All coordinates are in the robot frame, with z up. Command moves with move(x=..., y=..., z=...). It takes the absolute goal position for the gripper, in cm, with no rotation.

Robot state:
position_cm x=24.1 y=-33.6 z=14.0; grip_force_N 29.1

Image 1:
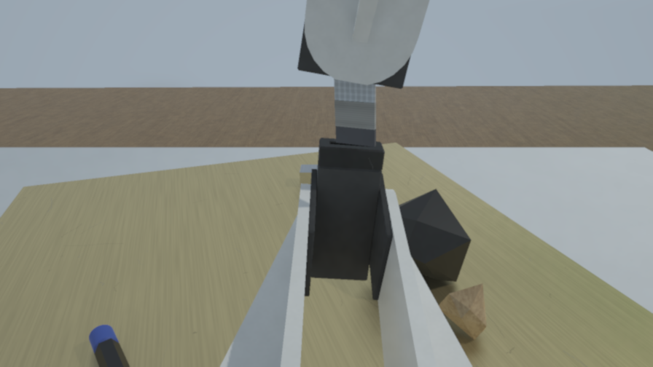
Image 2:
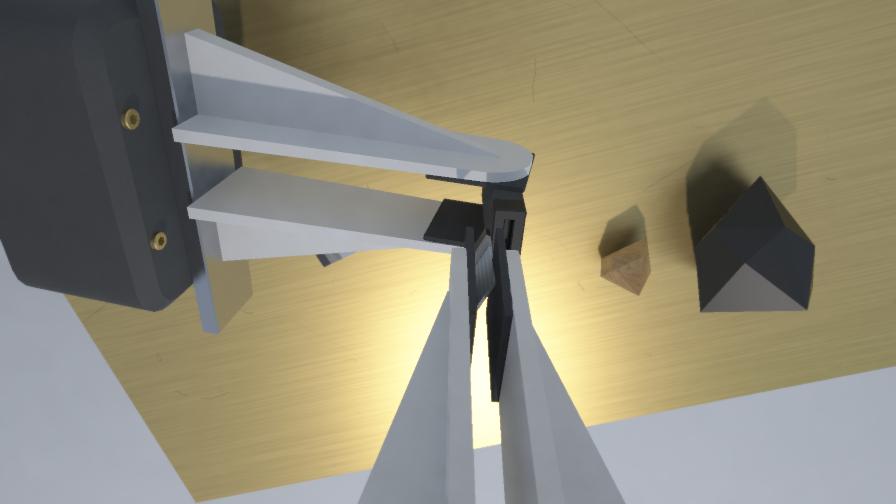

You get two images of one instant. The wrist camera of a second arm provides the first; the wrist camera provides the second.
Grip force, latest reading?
29.1 N
